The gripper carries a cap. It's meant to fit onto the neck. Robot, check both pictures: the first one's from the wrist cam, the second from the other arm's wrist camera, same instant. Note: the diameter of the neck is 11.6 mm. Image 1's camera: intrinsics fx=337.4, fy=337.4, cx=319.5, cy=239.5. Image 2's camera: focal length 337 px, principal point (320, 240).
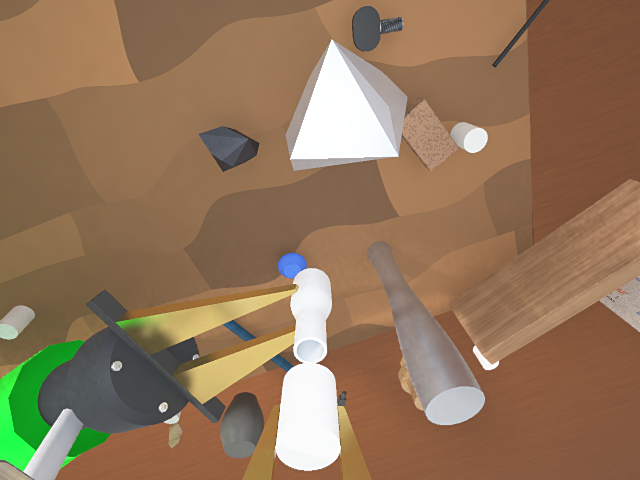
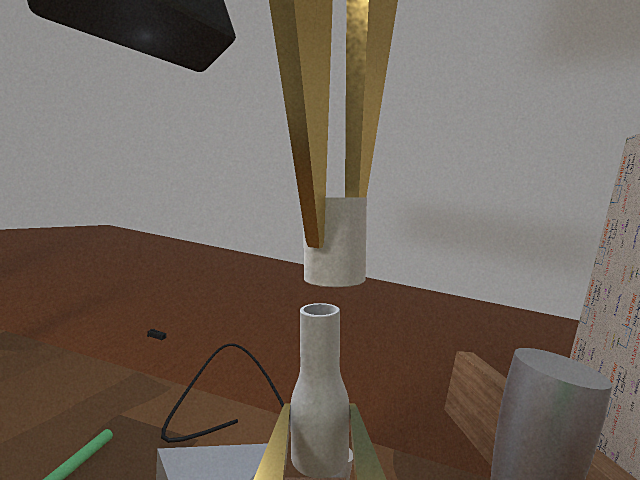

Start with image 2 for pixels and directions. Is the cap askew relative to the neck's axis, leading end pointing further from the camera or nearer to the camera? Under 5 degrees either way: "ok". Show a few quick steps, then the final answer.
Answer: If it were straight, the cap would be seen about 76° from end-on
It's seen about 76° from end-on
Its back end leans 76 - 76 = 0°
So: ok

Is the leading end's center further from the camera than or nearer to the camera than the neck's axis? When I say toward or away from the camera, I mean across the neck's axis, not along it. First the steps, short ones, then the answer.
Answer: Image 2: leading end at (334, 279), neck at (319, 309)
Image 1: leading end at (309, 383), neck at (310, 350)
Let g be the gap along the axis, d the offset away from image 2's camera, and s the offset to the right in image 2
s ≈ 4.1 mm
In image 2 it looks 8.1 mm out along the axis: 0.95 g + 0.32 d - 0.01 s = 8.1
In image 1 it looks 0.0 mm across the axis (right is positive): 0.83 d + 0.55 s = 0.0
Solving: g = 9.5 mm, d = -2.7 mm
So: Nearer

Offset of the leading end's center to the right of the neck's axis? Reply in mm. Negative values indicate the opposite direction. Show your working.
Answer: Leading end at (334, 279), neck at (319, 309)
Gap along the axis ≈ 9.5 mm
Pushed straight on, it lands at (334, 312)
Its miss has a component of 14.5 px to the right
Scale that way ≈ 3.52 px/mm
Offset = 14.5 / 3.52 = 4.1 mm
So: 4.1
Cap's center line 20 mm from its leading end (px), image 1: (308, 439)
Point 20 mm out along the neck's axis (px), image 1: (309, 397)
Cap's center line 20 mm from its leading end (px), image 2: (334, 206)
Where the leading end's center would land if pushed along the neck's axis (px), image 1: (310, 362)
